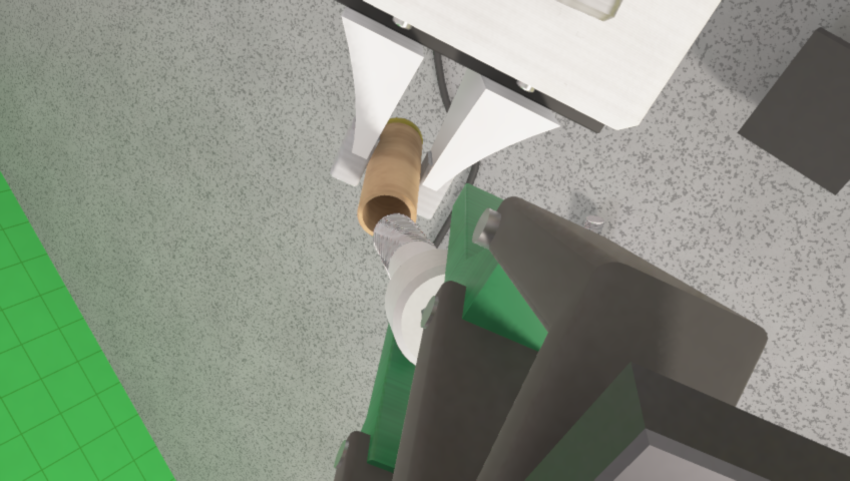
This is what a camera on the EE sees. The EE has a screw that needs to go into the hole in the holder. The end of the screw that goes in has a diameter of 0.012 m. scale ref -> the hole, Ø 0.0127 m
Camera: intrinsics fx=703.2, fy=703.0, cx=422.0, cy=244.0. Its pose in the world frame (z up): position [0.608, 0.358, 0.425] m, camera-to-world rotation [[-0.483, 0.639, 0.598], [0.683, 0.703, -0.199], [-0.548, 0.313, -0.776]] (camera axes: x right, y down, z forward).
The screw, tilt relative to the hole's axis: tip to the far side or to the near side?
far side
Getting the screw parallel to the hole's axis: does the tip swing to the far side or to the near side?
near side
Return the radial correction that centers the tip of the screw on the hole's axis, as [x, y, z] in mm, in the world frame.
[0.0, -2.7, 1.7]
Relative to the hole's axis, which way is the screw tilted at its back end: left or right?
right
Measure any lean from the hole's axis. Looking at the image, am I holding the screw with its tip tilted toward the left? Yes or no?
Yes
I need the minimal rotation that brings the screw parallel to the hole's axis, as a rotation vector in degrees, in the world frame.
[0, 21, -14]
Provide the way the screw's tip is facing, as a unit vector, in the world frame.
[0.52, -0.46, -0.72]
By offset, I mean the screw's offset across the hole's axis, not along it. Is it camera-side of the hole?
No.
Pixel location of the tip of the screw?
[395, 236]
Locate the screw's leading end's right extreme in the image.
[417, 238]
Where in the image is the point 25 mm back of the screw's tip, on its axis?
[410, 259]
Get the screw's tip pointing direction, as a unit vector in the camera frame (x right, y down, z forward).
[-0.17, -0.22, 0.96]
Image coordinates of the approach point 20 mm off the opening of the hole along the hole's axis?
[379, 262]
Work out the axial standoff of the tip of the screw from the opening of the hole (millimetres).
6.8
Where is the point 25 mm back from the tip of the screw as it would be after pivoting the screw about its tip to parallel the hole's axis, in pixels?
[387, 299]
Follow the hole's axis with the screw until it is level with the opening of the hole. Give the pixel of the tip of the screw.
[397, 221]
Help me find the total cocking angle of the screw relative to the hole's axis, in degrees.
25
